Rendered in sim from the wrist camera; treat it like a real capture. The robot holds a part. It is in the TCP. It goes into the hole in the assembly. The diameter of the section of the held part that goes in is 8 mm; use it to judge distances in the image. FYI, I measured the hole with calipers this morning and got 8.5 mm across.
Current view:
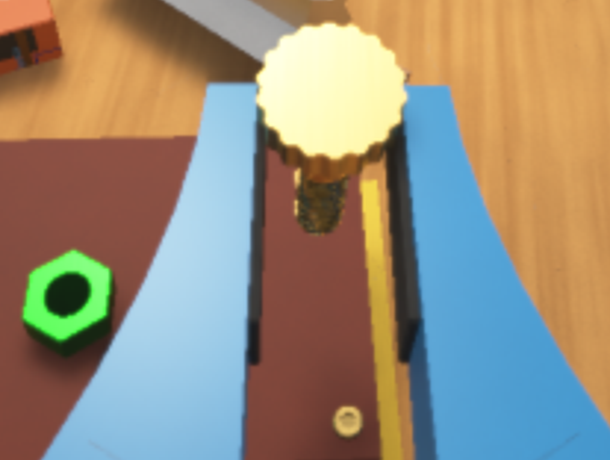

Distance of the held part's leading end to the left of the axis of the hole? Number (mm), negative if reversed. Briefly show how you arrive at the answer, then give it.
Bottom at (318,213), hole at (67,293)
Gap along the axis ≈ 25.7 mm
Pushed straight in, it lands at (313,282)
Its miss has a component of 246.0 px to the right
Scale that way ≈ 5.69 px/mm
Offset = 246.0 / 5.69 = 43.2 mm
Final answer: -43.2

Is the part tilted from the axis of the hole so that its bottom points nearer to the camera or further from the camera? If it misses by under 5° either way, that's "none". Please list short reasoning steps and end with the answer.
Bottom at (318,213)
30 mm back along its center line: (327,133)
If it were straight, that would be at (327,108)
The difference has a component of 23.7 px nearer to the camera
At about 6.18 px/mm, that's 23.7 / 6.18 = 3.8 mm
Its top leans asin(3.8 / 30) = 7° that way, so its bottom points further from the camera
Final answer: Further

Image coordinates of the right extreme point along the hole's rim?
(92,289)

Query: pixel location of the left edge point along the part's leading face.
(295,217)

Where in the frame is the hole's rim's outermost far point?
(67,271)

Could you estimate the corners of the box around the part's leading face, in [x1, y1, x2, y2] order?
[295, 190, 341, 236]

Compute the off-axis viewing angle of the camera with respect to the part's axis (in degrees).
21°

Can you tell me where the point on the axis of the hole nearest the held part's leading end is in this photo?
(44,223)
